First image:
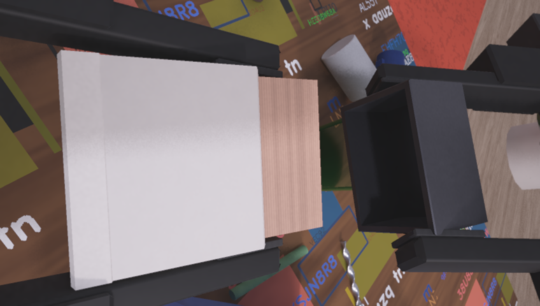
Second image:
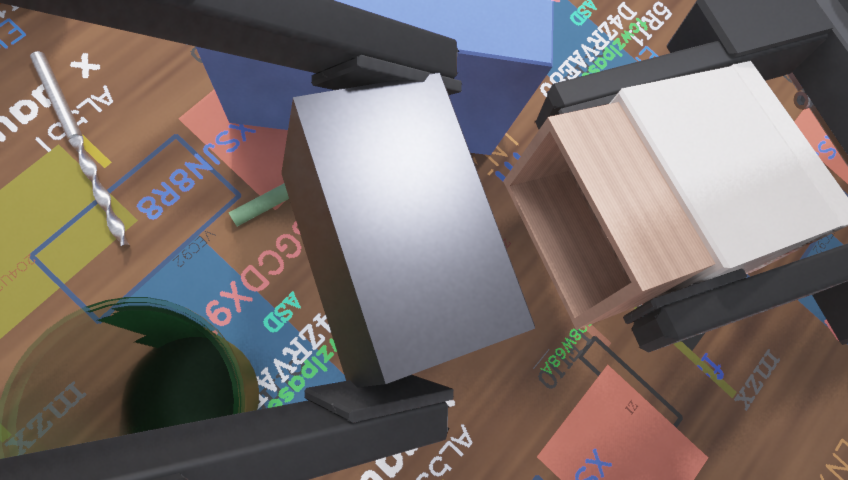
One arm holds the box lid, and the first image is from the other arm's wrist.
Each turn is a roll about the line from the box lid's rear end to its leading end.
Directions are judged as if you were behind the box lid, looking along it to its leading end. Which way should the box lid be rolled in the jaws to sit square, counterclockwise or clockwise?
clockwise

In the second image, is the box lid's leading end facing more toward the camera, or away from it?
away
